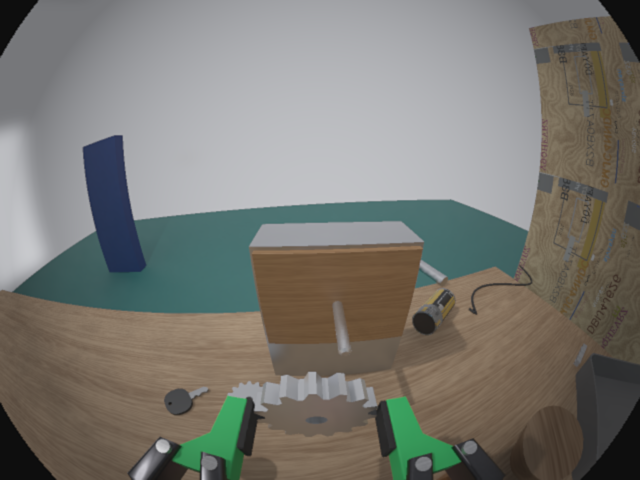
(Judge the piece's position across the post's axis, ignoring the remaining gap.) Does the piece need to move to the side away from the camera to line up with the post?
Yes

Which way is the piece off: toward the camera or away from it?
Toward the camera, 19.8 mm.

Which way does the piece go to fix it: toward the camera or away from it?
Away from the camera, 19.8 mm.

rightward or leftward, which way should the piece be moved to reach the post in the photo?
rightward

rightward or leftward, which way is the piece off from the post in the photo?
leftward

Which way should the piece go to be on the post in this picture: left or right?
right
